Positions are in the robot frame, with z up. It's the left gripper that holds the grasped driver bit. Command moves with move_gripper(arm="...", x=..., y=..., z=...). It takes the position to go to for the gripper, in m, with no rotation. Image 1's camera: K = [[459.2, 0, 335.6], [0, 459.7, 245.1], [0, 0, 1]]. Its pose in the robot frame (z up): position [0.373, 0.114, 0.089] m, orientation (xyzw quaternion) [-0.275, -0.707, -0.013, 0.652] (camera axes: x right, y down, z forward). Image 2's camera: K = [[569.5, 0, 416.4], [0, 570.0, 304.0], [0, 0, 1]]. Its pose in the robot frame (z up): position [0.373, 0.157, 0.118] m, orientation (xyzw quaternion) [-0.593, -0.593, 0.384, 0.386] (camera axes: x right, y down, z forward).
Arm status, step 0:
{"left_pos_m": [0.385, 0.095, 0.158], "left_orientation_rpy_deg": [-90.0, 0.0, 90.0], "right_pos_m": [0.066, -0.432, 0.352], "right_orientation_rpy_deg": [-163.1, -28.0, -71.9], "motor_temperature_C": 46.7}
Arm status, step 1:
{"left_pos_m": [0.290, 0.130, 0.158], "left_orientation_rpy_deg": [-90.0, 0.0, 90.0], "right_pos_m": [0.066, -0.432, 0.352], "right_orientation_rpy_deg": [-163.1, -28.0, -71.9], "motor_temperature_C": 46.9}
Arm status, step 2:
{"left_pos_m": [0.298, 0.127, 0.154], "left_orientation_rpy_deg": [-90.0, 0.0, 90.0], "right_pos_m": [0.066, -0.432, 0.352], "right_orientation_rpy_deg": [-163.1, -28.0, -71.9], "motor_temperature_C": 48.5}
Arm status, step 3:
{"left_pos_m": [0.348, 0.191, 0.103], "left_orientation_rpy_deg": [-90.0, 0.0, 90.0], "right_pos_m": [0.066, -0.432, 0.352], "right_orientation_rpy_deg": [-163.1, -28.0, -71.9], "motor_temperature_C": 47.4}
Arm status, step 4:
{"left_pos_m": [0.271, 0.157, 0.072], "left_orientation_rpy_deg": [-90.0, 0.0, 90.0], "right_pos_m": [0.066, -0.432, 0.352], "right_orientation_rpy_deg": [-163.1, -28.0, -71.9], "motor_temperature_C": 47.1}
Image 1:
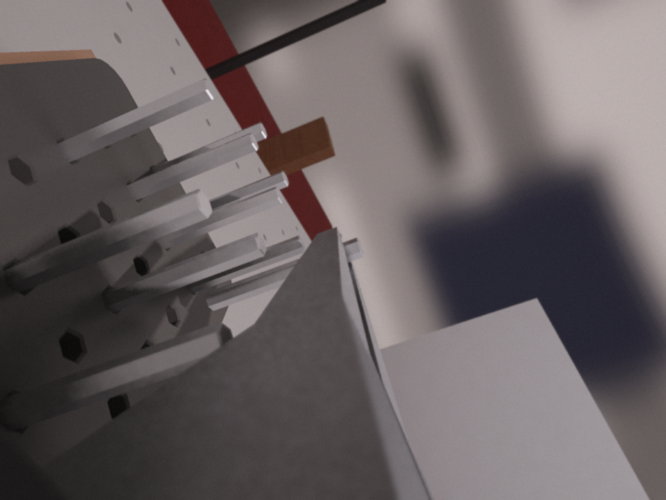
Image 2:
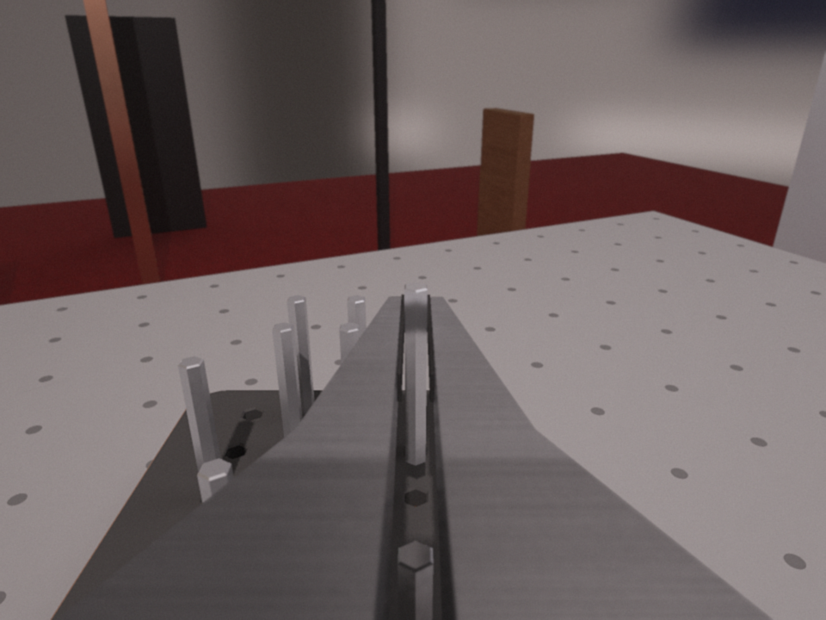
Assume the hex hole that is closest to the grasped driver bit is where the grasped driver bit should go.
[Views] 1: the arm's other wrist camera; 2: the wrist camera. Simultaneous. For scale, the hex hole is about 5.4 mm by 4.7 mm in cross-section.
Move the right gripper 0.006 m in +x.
move_gripper(arm="right", x=0.072, y=-0.432, z=0.352)
